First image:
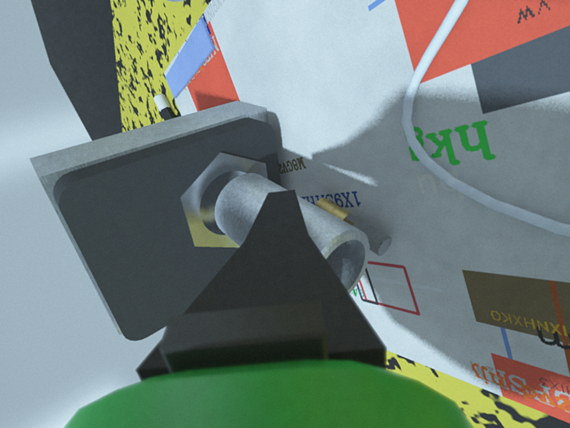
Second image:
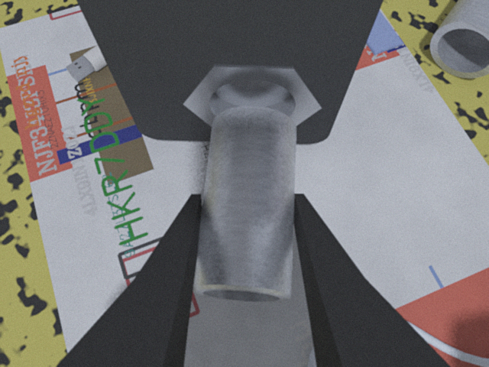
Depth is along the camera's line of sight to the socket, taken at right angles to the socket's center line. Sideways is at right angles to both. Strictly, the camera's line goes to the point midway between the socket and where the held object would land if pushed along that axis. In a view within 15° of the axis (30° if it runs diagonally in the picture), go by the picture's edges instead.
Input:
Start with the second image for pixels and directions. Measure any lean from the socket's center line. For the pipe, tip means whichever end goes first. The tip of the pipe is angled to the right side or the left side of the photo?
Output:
It is angled to the right side.
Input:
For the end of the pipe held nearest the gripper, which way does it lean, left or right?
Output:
left
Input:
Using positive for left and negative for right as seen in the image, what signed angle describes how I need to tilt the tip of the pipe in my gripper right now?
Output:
3°
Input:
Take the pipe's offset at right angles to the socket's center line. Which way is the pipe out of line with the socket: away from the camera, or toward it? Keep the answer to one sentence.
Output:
It is out of line away from the camera.
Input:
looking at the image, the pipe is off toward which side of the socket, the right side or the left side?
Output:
the right side
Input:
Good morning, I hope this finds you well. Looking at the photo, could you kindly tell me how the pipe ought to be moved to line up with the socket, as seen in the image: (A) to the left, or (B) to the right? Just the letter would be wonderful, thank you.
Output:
A
